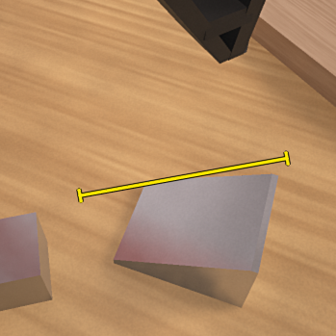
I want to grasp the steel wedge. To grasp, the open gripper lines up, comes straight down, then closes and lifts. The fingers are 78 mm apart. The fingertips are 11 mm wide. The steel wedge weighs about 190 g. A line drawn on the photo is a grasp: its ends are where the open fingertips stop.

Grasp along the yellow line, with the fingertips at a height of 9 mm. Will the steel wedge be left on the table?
Yes
